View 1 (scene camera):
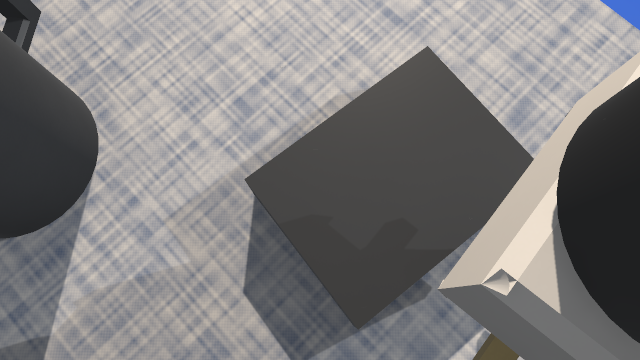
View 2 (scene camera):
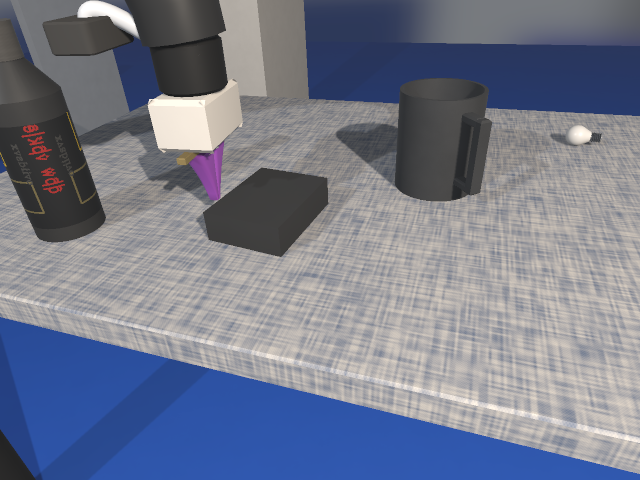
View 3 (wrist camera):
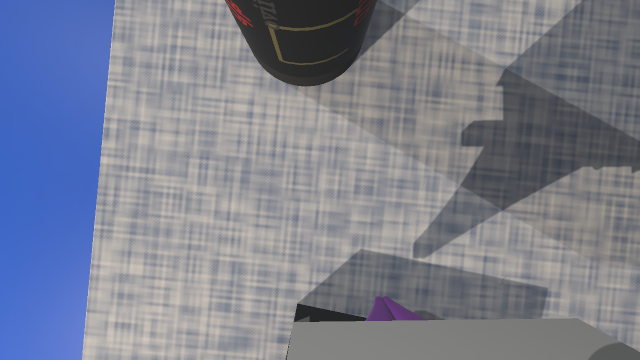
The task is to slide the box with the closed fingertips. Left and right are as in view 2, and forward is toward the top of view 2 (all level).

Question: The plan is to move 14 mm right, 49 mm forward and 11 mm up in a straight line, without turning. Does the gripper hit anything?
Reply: No
